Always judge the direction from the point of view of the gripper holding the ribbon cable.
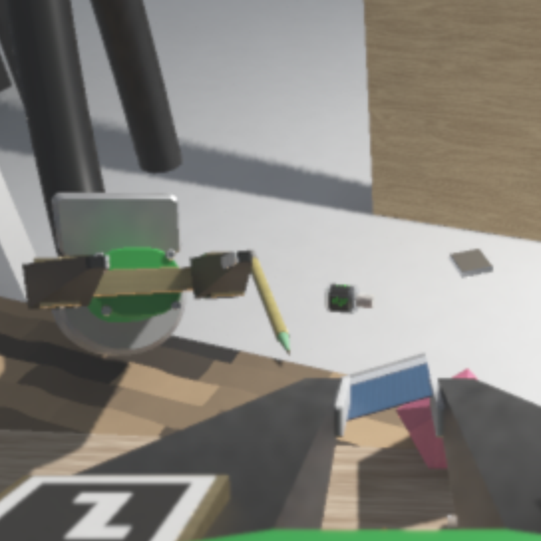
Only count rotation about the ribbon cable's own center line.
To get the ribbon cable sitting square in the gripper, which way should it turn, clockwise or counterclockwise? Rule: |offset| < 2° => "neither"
clockwise
